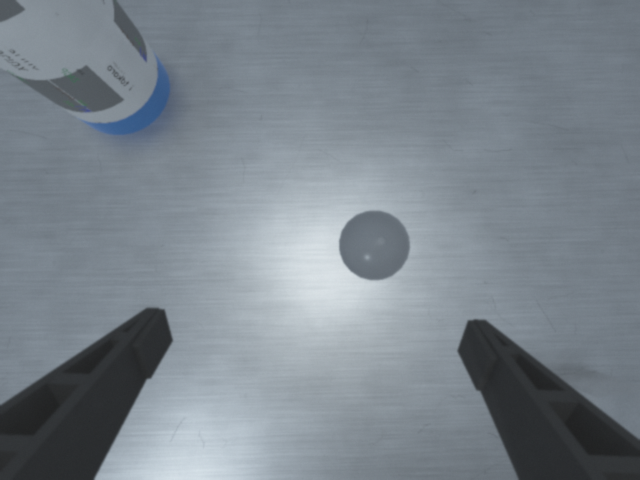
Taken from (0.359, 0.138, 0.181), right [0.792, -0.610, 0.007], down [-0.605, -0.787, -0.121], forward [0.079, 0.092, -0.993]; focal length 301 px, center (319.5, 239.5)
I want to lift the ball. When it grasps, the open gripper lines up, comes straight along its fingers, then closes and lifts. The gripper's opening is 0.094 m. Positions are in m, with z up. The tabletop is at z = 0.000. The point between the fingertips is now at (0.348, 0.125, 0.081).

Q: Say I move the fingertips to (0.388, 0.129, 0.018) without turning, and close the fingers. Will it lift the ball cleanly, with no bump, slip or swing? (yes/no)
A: yes

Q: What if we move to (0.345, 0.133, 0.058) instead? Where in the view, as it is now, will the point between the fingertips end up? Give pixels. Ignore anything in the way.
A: (297, 309)

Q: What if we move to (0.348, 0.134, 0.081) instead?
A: (299, 308)

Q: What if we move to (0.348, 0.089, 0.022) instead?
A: (359, 367)

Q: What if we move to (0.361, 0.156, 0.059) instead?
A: (296, 238)
